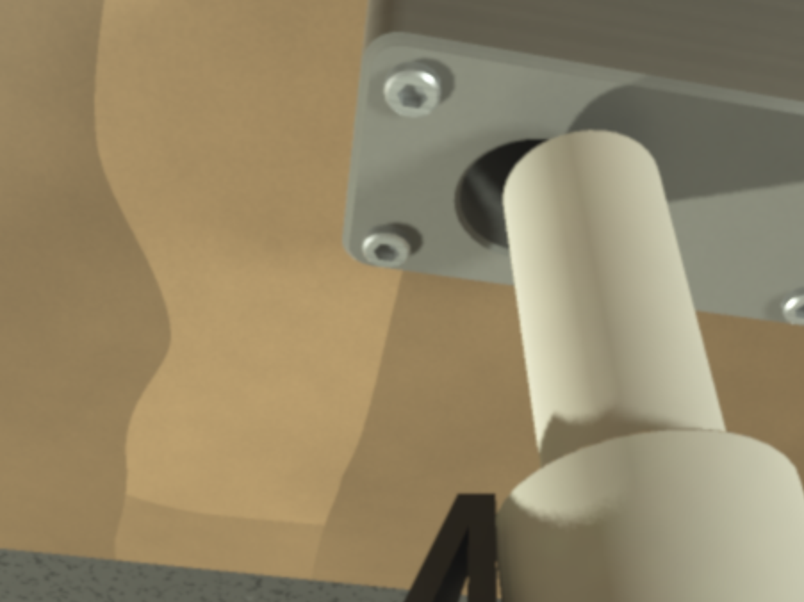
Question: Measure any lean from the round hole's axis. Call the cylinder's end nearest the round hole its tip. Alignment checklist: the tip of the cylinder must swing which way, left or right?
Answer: right
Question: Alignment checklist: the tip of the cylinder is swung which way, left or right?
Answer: left
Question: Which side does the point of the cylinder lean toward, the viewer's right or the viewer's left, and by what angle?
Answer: The viewer's left, 5.3°
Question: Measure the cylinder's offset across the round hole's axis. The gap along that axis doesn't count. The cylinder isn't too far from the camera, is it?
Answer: No, it isn't.
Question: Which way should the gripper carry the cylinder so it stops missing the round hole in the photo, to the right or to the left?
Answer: It should carry it to the left.
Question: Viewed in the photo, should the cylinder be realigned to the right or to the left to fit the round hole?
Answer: Left
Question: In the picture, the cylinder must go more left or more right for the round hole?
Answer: More left
